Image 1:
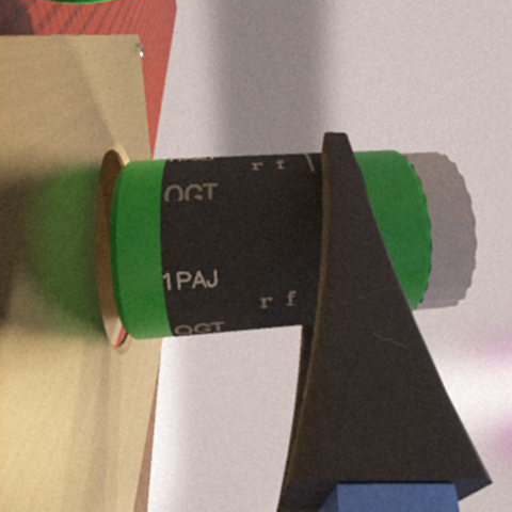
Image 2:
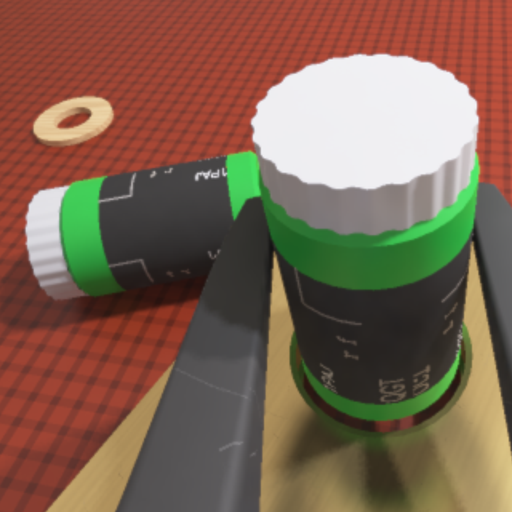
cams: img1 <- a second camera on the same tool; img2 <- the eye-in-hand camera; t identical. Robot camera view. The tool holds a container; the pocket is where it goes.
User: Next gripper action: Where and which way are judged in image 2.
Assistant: It's lined up and straight, so guide it straight in.
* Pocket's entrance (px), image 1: [123, 245]
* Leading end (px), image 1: [130, 248]
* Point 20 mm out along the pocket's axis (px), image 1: [197, 240]
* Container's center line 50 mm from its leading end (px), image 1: [309, 237]
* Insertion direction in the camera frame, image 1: [-0.99, 0.05, -0.15]
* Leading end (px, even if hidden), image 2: [379, 346]
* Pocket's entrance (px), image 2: [379, 346]
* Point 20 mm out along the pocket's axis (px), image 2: [377, 308]
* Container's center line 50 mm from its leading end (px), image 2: [372, 238]
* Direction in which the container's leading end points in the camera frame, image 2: [0.08, 0.74, 0.67]
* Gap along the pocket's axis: 2.0 mm
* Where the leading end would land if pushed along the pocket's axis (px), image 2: [379, 349]
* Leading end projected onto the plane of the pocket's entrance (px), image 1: [122, 249]
